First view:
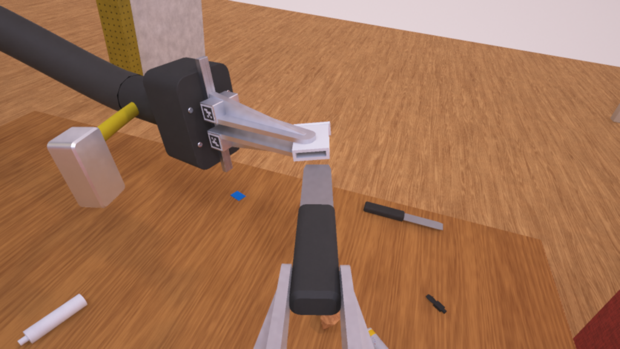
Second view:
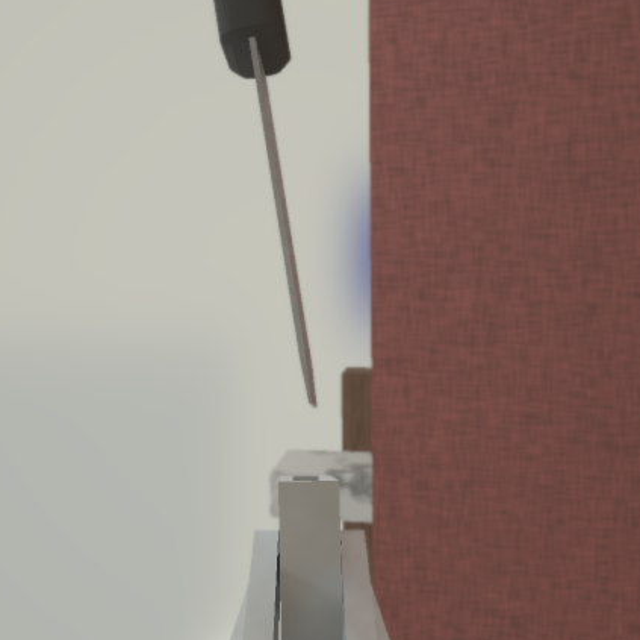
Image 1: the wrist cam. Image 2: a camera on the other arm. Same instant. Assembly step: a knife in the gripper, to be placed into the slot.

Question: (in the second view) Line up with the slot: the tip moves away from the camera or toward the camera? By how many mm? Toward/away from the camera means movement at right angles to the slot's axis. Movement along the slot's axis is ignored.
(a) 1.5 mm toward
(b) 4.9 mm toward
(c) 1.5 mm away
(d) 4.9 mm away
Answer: b

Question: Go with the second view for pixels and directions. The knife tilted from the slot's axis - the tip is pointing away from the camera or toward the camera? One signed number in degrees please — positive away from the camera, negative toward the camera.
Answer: -1.0

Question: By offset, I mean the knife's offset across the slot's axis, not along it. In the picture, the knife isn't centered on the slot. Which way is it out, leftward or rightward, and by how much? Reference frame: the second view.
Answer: Rightward, 1.4 mm

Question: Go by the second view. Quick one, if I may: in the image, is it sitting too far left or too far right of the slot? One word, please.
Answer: right

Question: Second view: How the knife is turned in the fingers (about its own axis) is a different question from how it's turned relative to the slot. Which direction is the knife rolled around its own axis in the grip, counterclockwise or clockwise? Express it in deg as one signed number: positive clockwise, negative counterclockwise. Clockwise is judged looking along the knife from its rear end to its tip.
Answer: -0.7

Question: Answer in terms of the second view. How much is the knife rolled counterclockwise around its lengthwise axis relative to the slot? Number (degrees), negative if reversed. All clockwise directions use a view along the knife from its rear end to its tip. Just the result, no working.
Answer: -5.3
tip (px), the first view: (317, 164)
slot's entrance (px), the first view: (311, 154)
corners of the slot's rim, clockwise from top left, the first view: (295, 153), (325, 150), (326, 156), (296, 158)
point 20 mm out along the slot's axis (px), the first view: (310, 168)
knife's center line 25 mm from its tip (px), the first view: (317, 179)
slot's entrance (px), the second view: (306, 478)
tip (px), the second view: (313, 405)
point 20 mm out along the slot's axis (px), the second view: (304, 360)
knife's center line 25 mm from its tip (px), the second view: (291, 268)
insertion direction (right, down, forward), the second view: [0.02, 0.99, -0.15]
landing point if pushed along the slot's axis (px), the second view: (314, 477)
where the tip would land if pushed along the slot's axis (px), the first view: (317, 156)

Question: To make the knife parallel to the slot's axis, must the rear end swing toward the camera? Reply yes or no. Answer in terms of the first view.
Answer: no
